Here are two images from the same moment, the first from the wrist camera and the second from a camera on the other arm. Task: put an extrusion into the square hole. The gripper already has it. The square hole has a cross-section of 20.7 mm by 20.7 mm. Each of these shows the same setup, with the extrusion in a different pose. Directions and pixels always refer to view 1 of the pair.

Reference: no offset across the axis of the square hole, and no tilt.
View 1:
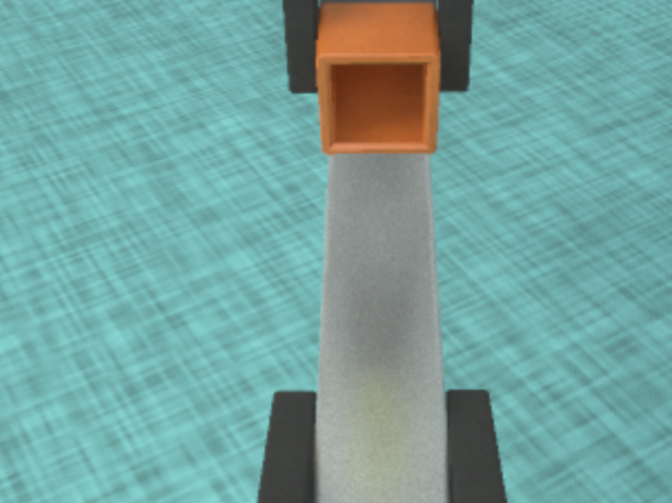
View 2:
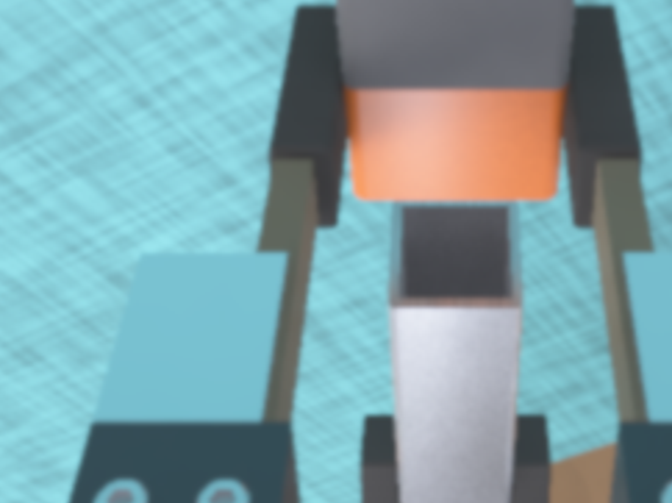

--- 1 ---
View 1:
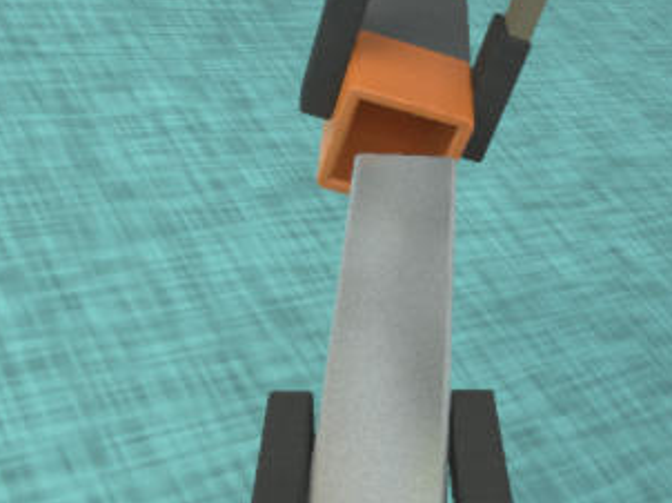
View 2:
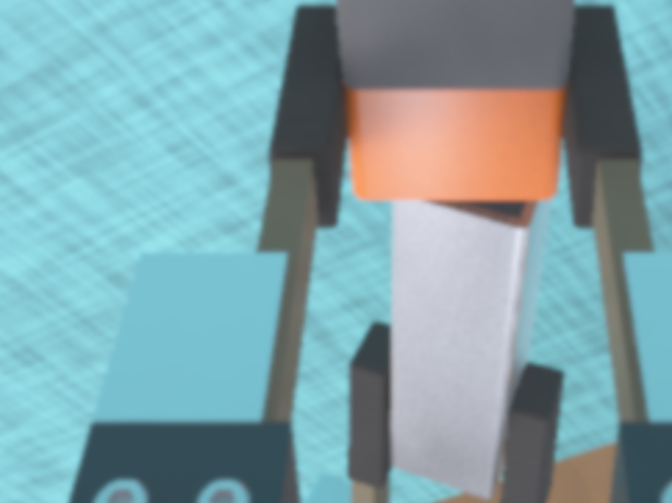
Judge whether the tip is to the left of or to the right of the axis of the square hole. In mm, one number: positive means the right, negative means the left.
3

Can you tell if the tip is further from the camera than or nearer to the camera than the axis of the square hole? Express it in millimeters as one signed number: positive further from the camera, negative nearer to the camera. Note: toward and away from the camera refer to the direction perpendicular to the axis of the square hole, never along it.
3

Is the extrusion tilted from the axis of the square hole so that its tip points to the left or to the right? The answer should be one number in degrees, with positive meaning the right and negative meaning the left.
2

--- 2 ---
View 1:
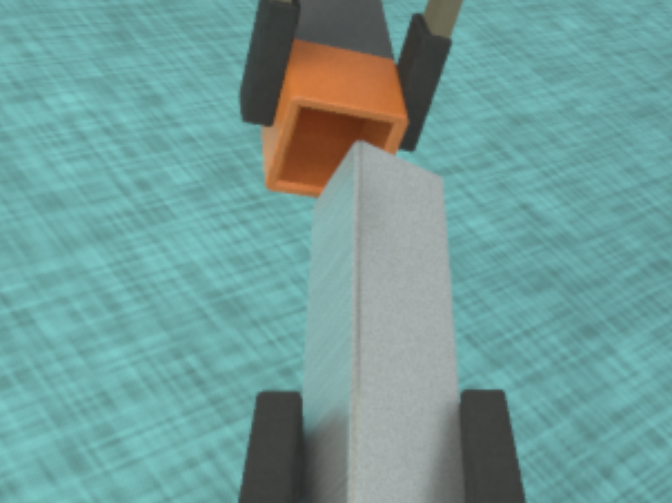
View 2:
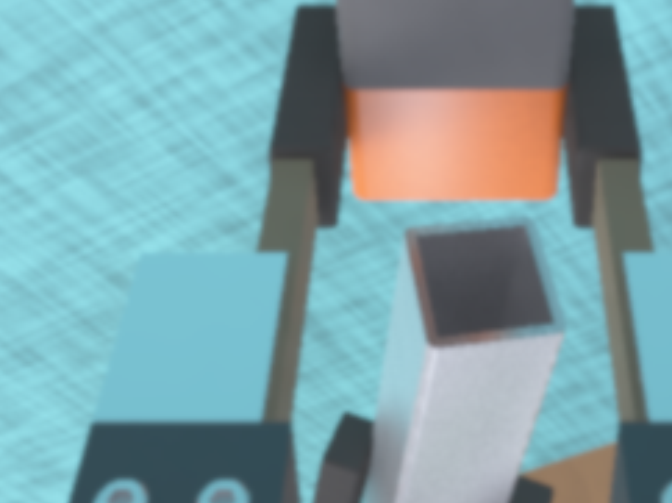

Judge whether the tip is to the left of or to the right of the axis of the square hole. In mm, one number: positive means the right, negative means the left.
7

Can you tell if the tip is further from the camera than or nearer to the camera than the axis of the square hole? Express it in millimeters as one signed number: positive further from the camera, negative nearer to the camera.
-7

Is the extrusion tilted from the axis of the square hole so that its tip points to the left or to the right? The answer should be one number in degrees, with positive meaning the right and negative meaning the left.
6

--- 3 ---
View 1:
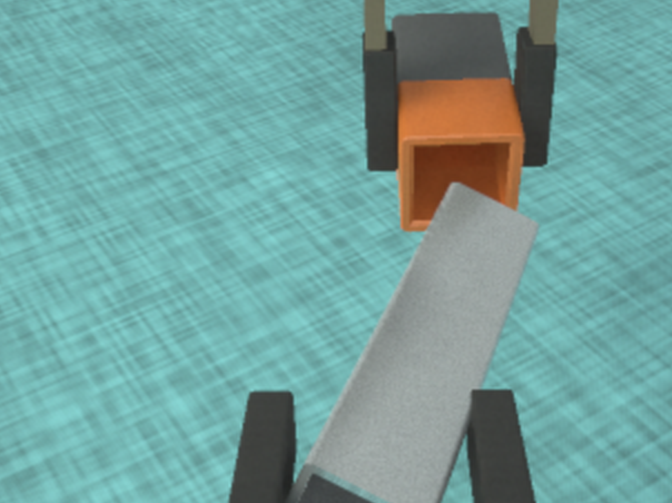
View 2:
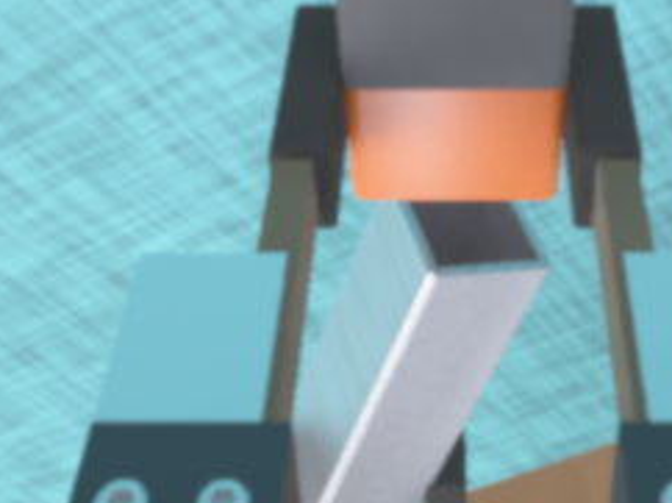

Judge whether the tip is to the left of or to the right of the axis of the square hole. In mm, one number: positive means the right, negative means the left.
2

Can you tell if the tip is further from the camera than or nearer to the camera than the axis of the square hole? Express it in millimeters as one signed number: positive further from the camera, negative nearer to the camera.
-1

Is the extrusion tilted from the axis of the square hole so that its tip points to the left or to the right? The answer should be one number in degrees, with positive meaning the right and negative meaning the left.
17
